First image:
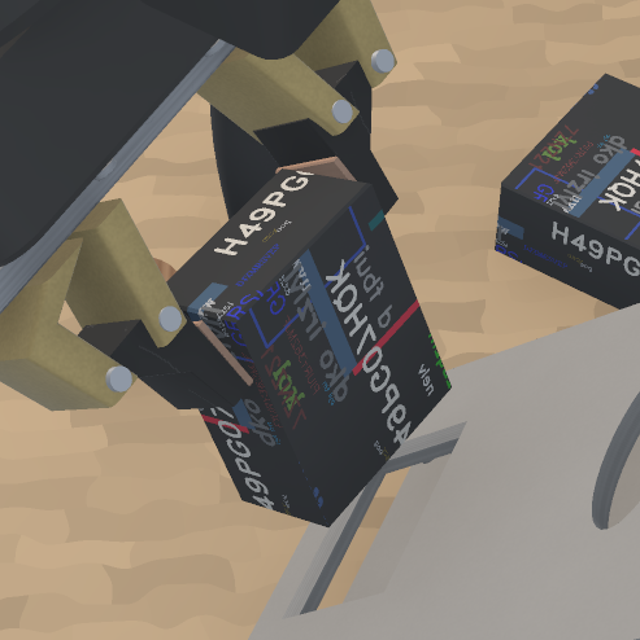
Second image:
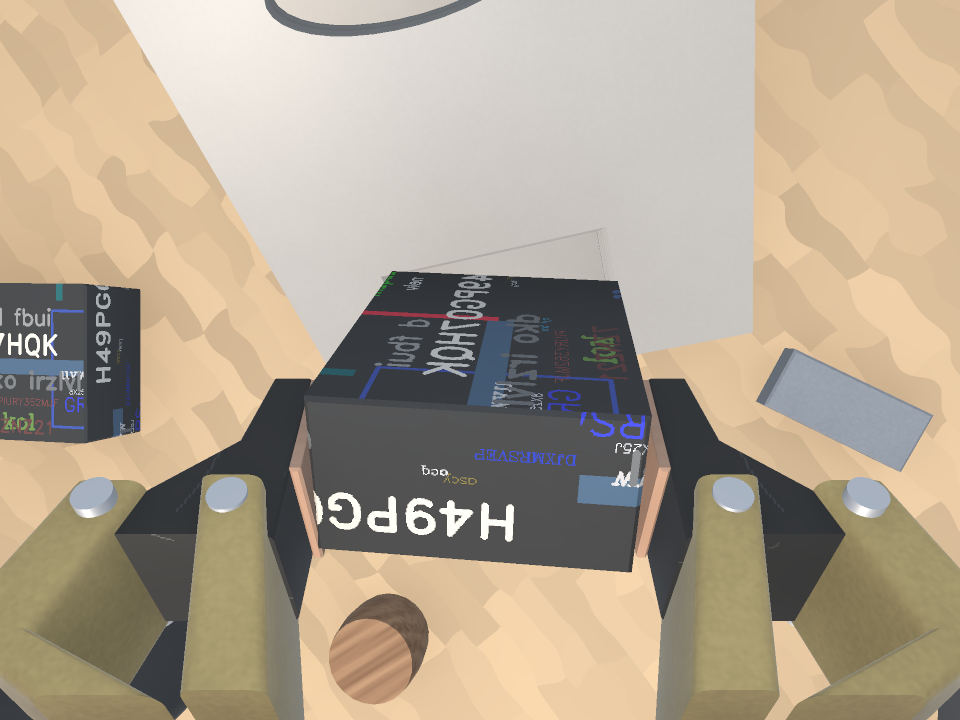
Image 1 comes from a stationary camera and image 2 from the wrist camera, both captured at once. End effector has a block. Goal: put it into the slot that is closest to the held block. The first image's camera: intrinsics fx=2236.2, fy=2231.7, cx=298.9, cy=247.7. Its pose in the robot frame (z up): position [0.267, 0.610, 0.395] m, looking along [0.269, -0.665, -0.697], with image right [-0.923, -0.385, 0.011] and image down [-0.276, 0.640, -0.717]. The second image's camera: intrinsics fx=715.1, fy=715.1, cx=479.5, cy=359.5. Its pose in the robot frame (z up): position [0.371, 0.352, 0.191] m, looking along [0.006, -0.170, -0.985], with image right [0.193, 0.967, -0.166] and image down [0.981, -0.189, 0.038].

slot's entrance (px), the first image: [375, 519]
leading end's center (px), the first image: [348, 445]
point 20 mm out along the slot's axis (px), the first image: [315, 453]
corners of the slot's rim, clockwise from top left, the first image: [371, 457], [457, 429], [380, 586], [292, 610]
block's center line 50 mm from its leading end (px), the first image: [264, 252]
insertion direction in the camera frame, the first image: [0.63, 0.71, 0.32]
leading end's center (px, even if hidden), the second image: [501, 333]
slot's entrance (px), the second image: [506, 305]
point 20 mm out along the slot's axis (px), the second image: [510, 369]
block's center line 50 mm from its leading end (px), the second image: [475, 476]
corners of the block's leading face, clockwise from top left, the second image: [395, 273], [614, 283], [603, 390], [399, 378]
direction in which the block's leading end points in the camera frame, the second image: [0.10, -0.41, 0.91]
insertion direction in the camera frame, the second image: [-0.01, -0.70, 0.71]
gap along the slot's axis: 19 mm
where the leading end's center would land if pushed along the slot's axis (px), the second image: [498, 271]
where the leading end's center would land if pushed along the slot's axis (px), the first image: [407, 510]

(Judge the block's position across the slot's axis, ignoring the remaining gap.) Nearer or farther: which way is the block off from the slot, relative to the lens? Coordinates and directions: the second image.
Nearer

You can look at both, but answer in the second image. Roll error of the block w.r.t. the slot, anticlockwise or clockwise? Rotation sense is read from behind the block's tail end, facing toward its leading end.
clockwise

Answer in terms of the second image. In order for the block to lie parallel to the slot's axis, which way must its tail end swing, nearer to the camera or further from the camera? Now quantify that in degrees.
further, 21 degrees

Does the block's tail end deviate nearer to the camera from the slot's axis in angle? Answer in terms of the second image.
yes

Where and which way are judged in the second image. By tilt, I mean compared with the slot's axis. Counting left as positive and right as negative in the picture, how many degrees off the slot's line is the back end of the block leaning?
5°

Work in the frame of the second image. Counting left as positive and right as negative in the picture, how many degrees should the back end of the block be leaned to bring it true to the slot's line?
-5°
